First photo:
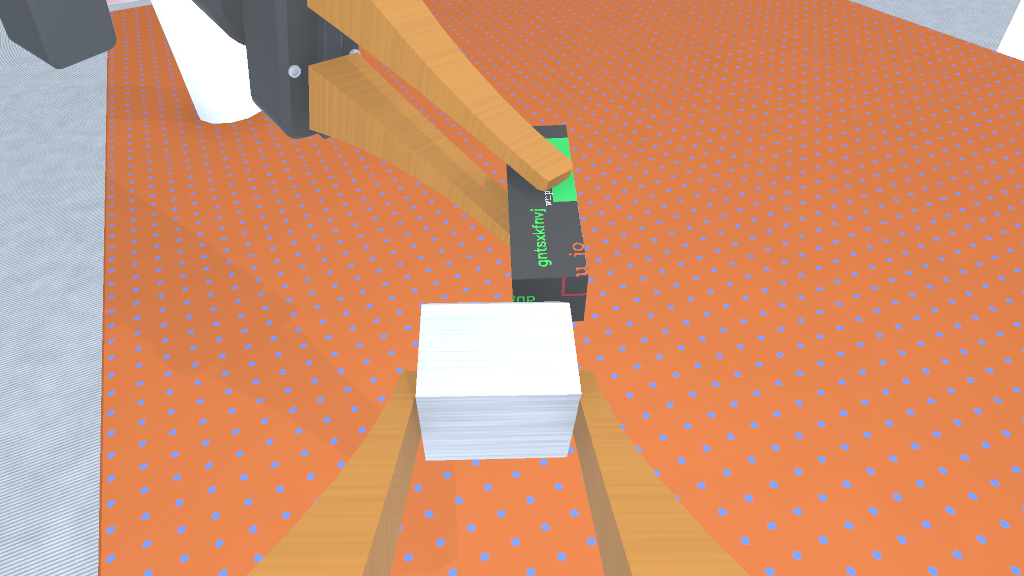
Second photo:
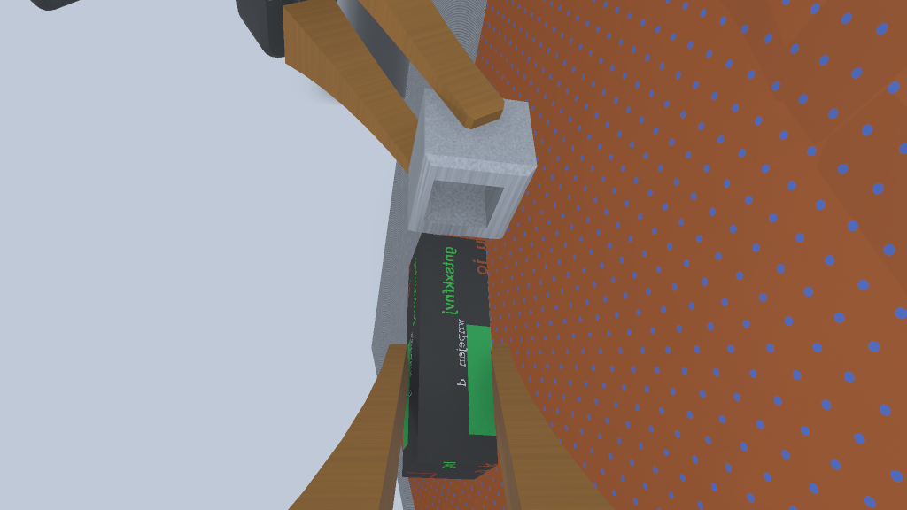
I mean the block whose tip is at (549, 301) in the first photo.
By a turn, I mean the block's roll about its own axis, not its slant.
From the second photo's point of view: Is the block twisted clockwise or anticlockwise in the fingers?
Clockwise
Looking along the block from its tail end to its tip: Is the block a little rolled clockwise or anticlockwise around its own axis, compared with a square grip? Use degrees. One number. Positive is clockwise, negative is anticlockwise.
15
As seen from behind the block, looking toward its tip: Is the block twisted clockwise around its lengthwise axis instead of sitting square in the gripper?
Yes
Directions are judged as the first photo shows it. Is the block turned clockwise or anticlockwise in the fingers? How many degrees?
Anticlockwise, 15 degrees
